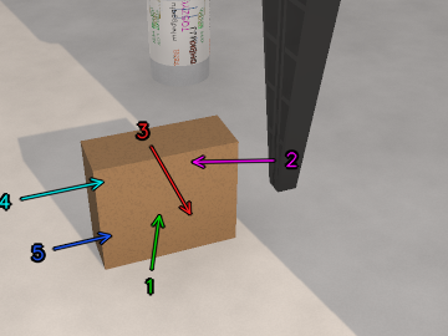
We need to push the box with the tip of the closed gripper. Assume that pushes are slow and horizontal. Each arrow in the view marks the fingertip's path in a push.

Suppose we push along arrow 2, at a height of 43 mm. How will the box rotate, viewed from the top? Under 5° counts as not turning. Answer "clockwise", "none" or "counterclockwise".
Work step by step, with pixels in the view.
The push goes from [273, 160] to [193, 162].
In the view, it goes mostly left.
The center of mass is at [161, 191]. Projected to the push's height, it's at [160, 162].
The push's line passes through the center of mass.
Pushing left, through the center of mass, slides it with almost no turn.
Answer: none
